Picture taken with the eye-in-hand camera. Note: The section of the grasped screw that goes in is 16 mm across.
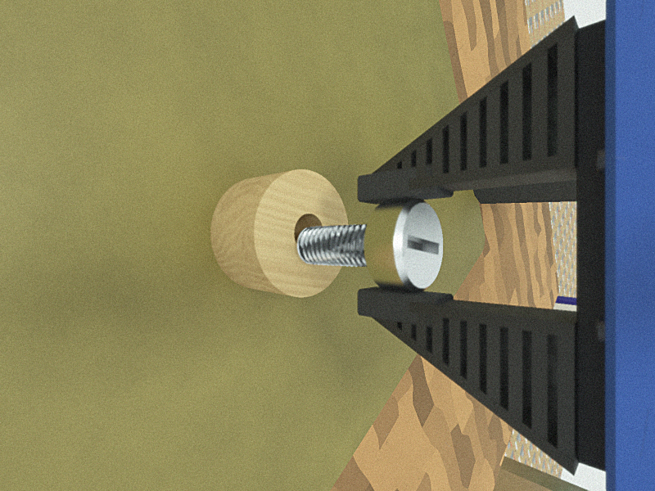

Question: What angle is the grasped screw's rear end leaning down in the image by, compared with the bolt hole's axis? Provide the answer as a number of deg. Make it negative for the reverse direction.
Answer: -1
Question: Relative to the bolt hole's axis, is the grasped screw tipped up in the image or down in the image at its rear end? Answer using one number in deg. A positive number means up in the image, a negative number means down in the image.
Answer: 1
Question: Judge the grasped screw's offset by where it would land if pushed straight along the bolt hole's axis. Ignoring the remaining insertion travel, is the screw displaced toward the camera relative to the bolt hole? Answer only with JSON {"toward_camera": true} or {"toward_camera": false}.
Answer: {"toward_camera": true}
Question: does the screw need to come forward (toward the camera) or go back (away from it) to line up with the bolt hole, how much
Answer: back, 1.0 mm
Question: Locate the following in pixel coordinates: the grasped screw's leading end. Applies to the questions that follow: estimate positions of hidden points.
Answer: (309, 245)
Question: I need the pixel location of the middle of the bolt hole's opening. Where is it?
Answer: (309, 233)
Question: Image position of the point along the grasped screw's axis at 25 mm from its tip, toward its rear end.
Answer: (356, 245)
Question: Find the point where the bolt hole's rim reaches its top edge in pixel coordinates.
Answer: (309, 213)
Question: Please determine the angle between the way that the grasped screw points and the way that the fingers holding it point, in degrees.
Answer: 0
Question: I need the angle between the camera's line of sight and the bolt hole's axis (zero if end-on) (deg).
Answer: 43
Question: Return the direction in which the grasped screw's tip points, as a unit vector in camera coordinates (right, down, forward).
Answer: [-0.73, 0.00, 0.68]
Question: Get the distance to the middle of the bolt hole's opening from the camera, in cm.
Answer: 15.1 cm
